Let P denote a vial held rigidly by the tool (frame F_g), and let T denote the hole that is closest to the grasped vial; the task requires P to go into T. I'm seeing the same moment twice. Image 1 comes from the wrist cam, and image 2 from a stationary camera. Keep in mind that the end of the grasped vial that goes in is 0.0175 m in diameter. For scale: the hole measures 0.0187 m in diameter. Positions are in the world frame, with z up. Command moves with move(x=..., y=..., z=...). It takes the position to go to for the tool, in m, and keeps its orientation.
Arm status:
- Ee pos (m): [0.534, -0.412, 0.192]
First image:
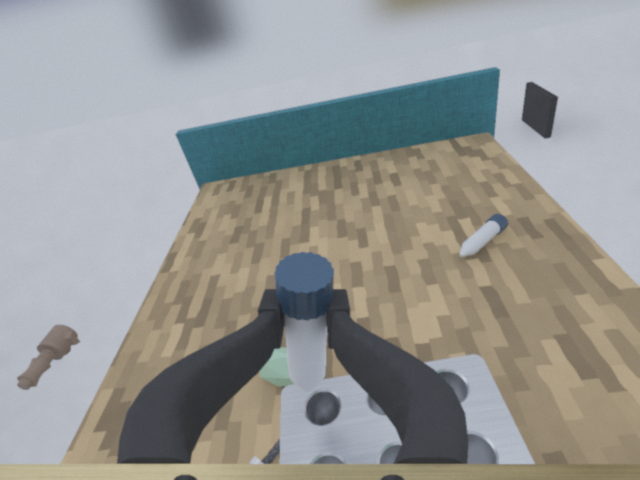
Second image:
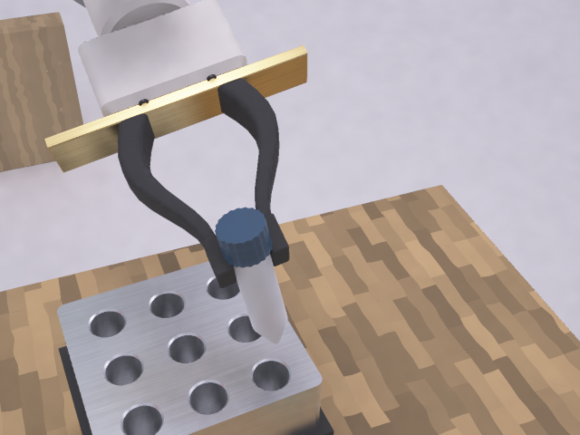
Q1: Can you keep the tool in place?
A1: move(x=0.534, y=-0.412, z=0.192)
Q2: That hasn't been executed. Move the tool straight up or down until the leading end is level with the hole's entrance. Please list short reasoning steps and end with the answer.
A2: Now at [0.534, -0.412, 0.192]
Move by [0.000, 0.000, -0.022]
x: 0.534 + 0.000 = 0.534
y: -0.412 + 0.000 = -0.412
z: 0.192 - 0.022 = 0.170
Answer: move(x=0.534, y=-0.412, z=0.170)
